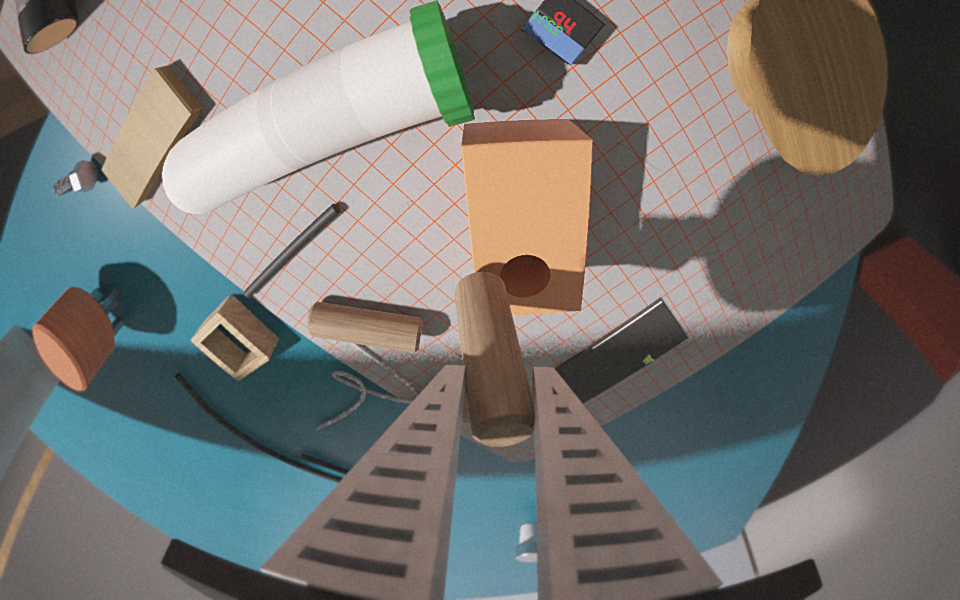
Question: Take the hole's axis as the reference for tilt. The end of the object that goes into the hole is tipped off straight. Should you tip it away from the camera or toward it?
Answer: away
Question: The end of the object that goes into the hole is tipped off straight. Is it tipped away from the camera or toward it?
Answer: toward
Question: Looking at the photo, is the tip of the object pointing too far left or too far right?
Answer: It's pointing too far left.
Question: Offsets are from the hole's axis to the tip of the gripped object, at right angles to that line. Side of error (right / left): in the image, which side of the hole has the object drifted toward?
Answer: Left
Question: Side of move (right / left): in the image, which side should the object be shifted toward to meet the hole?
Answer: Right
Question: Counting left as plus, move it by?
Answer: -13.0 mm
